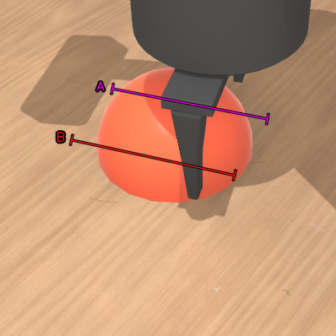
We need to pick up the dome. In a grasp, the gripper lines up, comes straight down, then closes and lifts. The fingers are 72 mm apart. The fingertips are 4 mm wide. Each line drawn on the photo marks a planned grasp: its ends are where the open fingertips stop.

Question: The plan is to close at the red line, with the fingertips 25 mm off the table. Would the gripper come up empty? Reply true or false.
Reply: true
